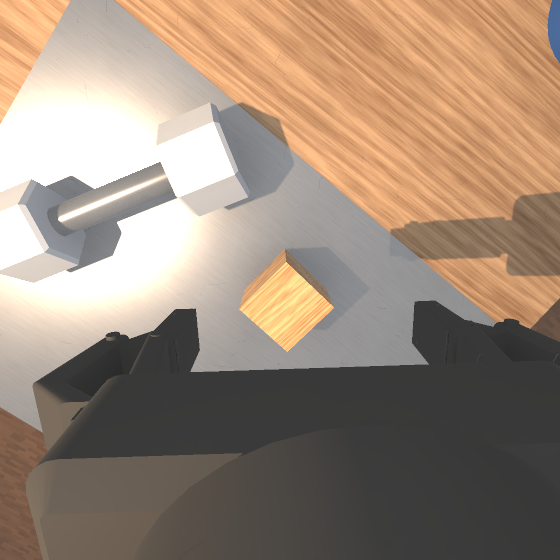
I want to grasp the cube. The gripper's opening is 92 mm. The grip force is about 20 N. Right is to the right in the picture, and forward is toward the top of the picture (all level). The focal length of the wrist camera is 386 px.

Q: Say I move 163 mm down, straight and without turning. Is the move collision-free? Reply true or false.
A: true
